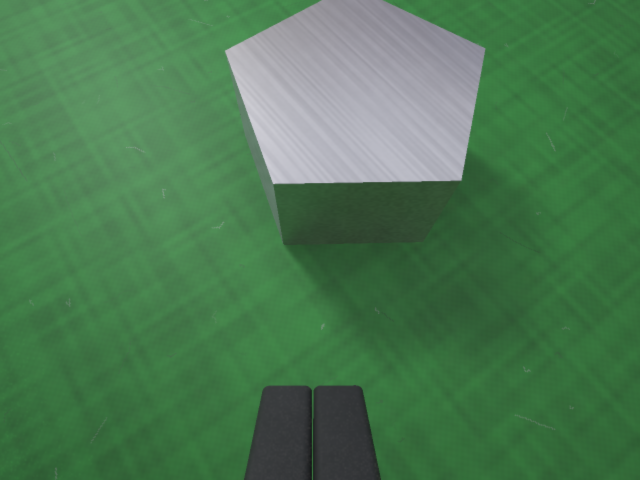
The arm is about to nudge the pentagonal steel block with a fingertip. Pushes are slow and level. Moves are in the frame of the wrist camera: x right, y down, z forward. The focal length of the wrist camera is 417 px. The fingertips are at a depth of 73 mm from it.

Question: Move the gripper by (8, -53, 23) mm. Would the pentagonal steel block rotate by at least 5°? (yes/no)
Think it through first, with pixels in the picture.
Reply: The push goes from (312, 442) to (348, 163).
In the picture, it goes mostly up.
The center of mass is at (352, 127). Projected to the push's height, it's at (357, 96).
The push's line passes through the center of mass.
Pushing up, through the center of mass, slides it with almost no turn.
Answer: no

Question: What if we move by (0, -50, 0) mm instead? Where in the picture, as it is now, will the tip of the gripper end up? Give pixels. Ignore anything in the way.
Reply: (312, 153)

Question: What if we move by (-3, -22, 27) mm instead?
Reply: (303, 293)

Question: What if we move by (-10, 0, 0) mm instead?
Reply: (257, 442)

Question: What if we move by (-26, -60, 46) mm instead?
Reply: (225, 153)

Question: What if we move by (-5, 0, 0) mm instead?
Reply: (281, 442)

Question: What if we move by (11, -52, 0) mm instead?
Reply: (377, 142)
